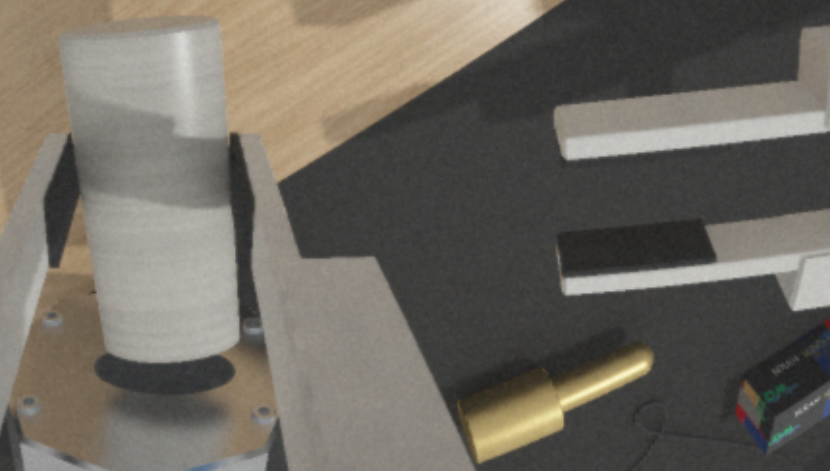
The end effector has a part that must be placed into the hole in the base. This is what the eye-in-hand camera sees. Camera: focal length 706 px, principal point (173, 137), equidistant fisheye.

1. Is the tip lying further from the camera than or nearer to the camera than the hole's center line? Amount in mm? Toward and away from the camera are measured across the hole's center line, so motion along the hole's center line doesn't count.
3.2 mm nearer
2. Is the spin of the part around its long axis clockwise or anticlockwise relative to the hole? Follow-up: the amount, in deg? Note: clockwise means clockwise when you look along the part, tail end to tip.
1 degree anticlockwise
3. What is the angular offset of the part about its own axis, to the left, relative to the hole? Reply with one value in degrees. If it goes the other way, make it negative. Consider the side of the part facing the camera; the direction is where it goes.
-1
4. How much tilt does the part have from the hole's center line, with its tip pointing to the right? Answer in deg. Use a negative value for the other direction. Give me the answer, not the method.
7
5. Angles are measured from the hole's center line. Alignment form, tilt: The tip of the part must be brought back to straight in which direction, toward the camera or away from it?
The tip must be brought back 2° away from the camera.
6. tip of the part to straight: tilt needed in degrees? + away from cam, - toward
+2°
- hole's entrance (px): (164, 368)
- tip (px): (172, 344)
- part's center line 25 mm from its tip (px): (163, 261)
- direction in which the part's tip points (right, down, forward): [0.09, 0.93, 0.35]
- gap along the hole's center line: 11.4 mm
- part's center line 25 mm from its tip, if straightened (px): (175, 263)
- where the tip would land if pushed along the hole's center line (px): (171, 377)
